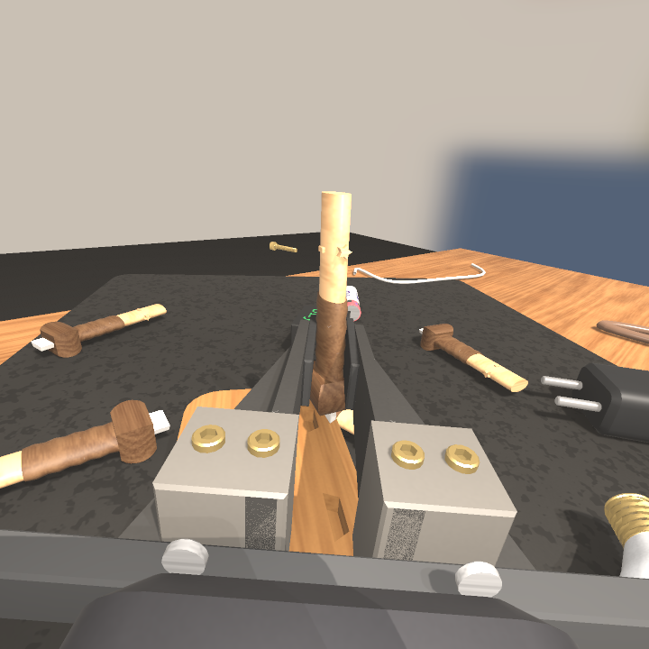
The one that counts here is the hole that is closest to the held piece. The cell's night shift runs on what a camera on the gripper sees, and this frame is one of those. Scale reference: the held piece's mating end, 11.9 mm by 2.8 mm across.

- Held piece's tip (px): x=327, y=413
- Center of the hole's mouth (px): x=310, y=418
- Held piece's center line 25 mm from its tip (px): x=329, y=352
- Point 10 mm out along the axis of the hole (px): x=311, y=395
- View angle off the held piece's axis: 52 deg
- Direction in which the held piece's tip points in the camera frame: [-0.03, 0.92, 0.40]
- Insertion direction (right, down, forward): [-0.07, 0.92, 0.39]
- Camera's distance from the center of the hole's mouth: 13.1 cm
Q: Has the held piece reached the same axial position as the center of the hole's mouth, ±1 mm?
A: Yes
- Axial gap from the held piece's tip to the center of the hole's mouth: 0.2 mm
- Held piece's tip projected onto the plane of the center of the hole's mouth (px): x=327, y=413
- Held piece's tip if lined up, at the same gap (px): x=310, y=418
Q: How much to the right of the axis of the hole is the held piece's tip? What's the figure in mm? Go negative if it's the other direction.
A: +6.0
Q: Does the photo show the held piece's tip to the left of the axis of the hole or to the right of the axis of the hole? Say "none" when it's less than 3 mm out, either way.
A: Right
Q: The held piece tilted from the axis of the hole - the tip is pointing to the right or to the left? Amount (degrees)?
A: Right, 2 deg
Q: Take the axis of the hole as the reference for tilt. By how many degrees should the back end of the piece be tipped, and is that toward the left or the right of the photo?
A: 2°, toward the right.
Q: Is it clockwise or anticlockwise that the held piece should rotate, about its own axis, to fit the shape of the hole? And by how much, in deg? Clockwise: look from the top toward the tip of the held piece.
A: Clockwise, 10 deg
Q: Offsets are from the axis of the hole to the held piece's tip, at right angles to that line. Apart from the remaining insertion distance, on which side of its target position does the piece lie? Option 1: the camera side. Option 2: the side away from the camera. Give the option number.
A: 2
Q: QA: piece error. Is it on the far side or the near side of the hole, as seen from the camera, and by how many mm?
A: Far side, 3.6 mm
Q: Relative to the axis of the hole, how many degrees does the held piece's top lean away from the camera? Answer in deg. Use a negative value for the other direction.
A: -1
